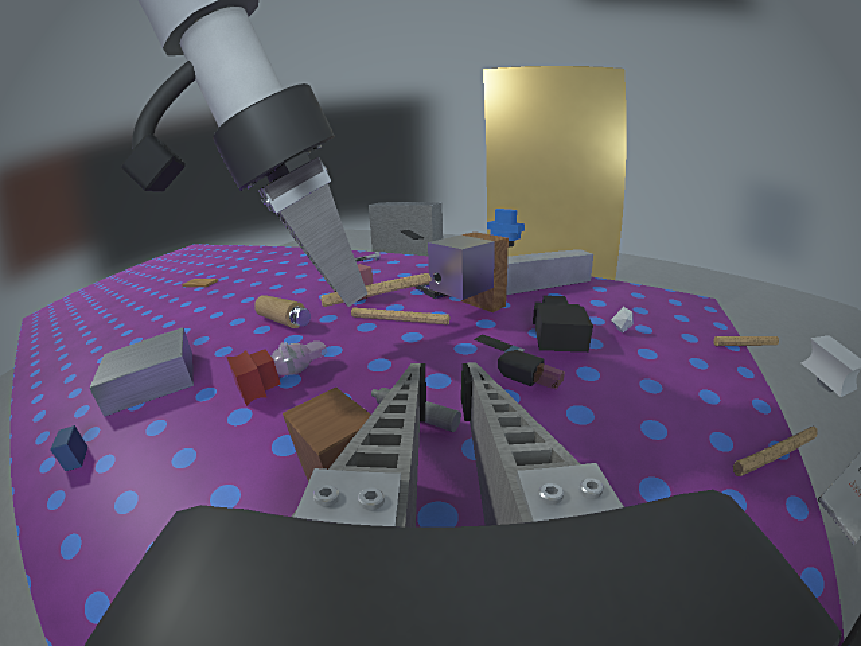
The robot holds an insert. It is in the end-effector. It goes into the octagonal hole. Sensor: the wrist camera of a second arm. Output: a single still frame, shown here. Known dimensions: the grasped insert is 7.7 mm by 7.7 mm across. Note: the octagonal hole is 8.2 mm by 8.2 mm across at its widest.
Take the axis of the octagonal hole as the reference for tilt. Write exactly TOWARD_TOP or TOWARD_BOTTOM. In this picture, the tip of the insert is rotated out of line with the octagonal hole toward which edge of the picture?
TOWARD_BOTTOM

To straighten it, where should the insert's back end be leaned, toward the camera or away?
It should be leaned toward the camera.

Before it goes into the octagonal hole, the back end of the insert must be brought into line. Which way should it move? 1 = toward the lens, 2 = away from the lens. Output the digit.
1

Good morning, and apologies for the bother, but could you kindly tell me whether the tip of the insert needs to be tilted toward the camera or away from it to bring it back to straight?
Away

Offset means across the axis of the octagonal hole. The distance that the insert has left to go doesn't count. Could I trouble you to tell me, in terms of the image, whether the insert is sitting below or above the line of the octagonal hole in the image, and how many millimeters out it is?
Above, 2 mm
